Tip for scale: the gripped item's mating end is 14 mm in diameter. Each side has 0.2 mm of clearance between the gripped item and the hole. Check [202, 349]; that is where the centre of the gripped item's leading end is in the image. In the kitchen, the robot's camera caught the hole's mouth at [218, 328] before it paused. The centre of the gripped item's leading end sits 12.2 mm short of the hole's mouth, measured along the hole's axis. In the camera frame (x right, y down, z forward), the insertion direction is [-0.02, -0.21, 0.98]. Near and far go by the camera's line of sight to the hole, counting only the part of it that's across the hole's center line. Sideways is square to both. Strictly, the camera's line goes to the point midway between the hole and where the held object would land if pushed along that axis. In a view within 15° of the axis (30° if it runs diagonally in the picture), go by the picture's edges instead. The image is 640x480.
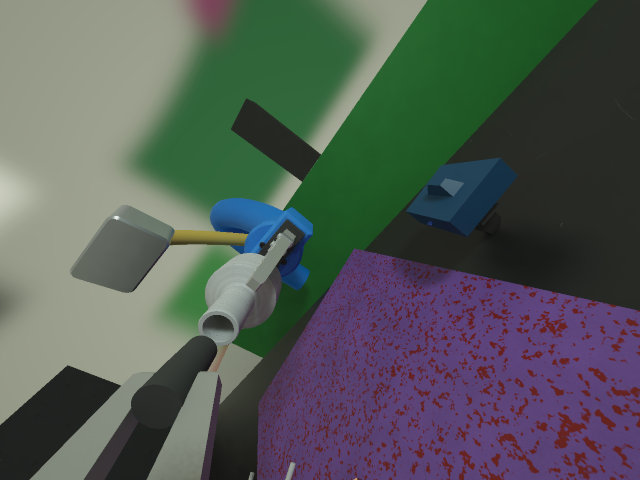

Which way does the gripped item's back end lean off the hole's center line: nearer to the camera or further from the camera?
Nearer
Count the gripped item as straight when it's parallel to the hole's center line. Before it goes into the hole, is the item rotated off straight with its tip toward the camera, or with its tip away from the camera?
It's rotated with its tip away from the camera.
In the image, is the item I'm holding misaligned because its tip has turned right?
Yes
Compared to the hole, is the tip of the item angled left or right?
Right.
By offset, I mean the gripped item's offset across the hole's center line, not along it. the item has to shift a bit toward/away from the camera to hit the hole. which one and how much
toward, 2 mm
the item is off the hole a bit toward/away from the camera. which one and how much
away, 2 mm
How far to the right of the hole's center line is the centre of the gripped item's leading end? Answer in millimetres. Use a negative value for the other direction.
0
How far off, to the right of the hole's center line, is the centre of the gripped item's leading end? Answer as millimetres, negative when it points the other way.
0
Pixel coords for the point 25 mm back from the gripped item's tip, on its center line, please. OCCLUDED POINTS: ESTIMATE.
[160, 402]
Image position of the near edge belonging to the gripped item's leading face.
[210, 338]
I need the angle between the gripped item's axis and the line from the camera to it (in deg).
41 deg
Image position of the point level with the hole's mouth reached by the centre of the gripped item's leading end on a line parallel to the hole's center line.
[215, 331]
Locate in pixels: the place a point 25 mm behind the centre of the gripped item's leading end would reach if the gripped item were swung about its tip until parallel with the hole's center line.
[160, 406]
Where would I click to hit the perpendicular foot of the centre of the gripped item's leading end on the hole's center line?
[205, 346]
